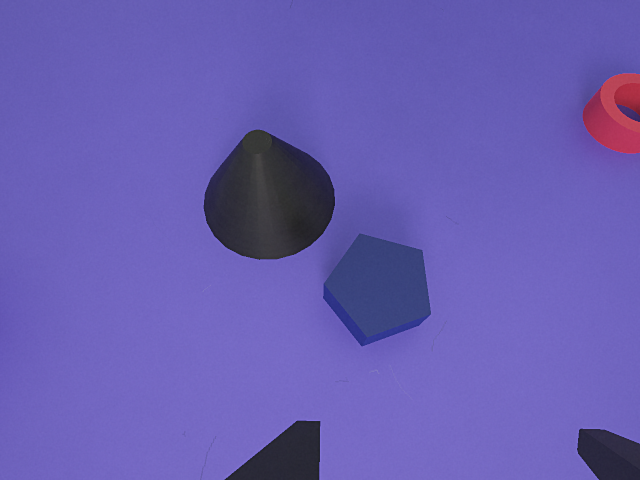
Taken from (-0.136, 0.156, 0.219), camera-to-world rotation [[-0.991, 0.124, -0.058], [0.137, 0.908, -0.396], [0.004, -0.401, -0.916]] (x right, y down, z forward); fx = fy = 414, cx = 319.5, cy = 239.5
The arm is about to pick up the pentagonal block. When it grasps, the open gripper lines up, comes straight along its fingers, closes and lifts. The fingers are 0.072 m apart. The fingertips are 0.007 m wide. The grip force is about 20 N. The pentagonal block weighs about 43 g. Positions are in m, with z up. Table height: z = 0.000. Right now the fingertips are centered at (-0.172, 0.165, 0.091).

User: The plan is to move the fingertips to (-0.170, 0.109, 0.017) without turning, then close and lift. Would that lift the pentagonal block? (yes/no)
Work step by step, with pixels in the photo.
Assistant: Open fingertips: (300, 307) and (446, 311)
Their height above the table: 0.017 m
Way in: clear.
The fingers overlap it by 0.012 m from their tips.
Width at the pads: 0.043 m
Once gripped, the pads press on it about 20° from head-on.
Weight: about 43 g
Center of mass: (377, 289)
The pads can hold that.
Answer: yes

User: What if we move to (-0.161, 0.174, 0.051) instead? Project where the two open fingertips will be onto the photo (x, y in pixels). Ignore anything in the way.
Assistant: (294, 463) and (496, 469)

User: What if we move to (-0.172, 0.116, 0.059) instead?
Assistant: (302, 296) and (484, 301)

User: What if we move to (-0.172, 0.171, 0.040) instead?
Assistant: (321, 447) and (508, 453)

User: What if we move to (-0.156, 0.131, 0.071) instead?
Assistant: (262, 333) and (465, 339)

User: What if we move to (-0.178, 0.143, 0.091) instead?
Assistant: (331, 351) and (571, 357)

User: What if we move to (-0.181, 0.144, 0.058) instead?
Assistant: (337, 365) and (529, 371)

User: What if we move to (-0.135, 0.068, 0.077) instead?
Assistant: (194, 182) and (375, 186)
